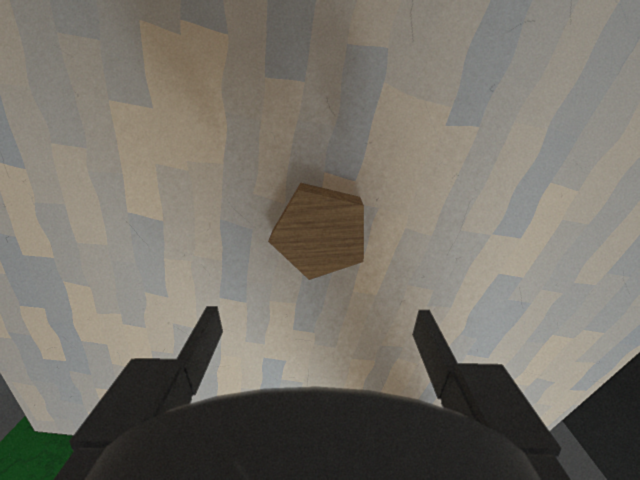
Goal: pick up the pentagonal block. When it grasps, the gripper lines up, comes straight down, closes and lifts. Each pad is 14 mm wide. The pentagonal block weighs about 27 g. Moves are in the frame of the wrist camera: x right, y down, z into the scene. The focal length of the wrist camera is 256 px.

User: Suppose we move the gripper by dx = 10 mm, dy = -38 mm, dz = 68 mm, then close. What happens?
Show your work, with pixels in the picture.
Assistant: Open fingertips: (276, 229) and (392, 231)
Their height above the table: 9 mm
Way in: a finger hits the pentagonal block at (275, 243).
Answer: A finger hits the pentagonal block on the way in.

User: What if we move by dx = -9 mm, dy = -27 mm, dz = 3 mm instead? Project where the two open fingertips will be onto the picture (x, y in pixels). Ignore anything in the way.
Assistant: (200, 250) and (390, 253)

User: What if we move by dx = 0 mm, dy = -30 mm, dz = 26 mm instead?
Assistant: (241, 242) and (395, 245)

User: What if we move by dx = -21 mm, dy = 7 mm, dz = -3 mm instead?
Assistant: (162, 340) and (363, 343)

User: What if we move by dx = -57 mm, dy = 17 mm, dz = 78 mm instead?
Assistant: (182, 309) and (291, 311)
